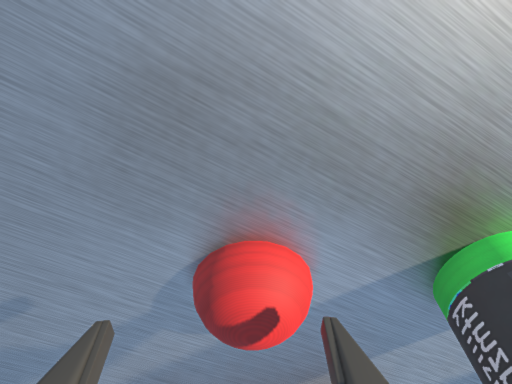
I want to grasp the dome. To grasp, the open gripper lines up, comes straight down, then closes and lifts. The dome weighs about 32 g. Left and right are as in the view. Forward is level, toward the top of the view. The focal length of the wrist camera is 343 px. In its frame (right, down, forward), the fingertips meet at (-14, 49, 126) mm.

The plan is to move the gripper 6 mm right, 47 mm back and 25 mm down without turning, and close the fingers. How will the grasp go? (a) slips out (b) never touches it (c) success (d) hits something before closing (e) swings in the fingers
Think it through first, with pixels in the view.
Open fingertips: (162, 338) and (314, 335)
Their height above the table: 13 mm
Way in: clear.
The fingers overlap it by 9 mm from their tips.
They meet a corner or a slope.
That's too steep for friction to hold.
Answer: a

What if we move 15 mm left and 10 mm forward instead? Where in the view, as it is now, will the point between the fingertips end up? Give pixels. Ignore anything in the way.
(173, 307)

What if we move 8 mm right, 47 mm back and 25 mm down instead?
(242, 338)
